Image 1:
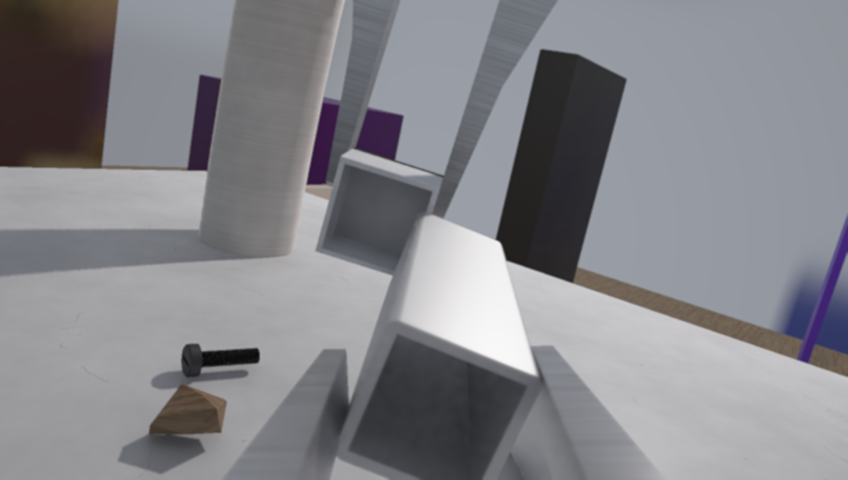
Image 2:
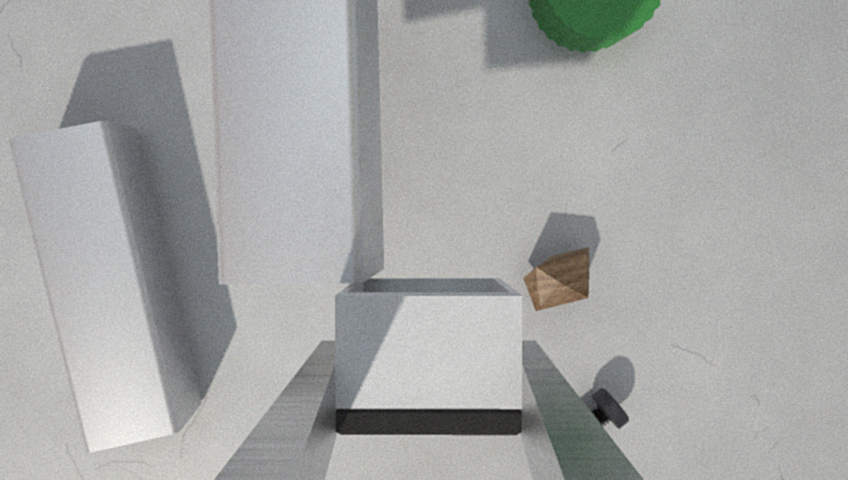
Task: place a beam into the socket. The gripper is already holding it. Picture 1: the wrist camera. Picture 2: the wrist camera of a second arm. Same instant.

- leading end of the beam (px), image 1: (444, 267)
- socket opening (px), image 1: (376, 220)
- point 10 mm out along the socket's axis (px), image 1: (371, 227)
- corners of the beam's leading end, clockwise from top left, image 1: (420, 209), (504, 244), (468, 322), (386, 290)
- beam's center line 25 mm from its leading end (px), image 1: (443, 290)
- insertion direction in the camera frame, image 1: [0.08, -0.24, 0.97]
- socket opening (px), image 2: (428, 284)
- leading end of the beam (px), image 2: (308, 275)
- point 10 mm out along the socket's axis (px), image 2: (428, 237)
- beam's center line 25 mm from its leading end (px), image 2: (305, 162)
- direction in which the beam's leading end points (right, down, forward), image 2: [0.02, 1.00, 0.04]
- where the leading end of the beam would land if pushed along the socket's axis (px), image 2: (308, 281)
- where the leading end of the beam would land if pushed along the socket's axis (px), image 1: (444, 266)
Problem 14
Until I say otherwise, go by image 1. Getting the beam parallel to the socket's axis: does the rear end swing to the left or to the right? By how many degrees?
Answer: 1.1° left
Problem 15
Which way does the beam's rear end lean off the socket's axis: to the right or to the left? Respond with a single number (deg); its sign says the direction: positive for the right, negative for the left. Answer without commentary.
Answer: 1.1
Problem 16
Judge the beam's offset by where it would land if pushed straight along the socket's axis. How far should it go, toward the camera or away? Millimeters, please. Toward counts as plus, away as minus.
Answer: +6.7 mm
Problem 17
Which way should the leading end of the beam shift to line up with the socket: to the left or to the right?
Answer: left
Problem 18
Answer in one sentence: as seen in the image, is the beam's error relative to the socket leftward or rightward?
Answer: Its error is rightward.
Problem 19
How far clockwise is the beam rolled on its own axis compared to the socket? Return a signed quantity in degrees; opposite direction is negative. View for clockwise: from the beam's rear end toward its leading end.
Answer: 5.0
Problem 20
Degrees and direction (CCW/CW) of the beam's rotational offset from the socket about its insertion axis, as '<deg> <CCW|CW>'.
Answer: 5.0 CW
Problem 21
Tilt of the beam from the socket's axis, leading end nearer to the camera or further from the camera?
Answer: further
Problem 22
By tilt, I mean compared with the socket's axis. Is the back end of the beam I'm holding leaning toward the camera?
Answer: Yes.
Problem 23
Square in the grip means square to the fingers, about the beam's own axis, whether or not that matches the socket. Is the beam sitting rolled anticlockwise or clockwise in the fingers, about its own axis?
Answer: clockwise
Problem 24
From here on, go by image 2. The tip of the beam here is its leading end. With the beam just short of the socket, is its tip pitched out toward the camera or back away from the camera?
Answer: Back away from the camera
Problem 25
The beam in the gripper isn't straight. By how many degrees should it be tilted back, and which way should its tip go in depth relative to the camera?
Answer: 1.6°, tip toward the camera
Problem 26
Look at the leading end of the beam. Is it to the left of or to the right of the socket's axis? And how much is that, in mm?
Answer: 25.7 mm left
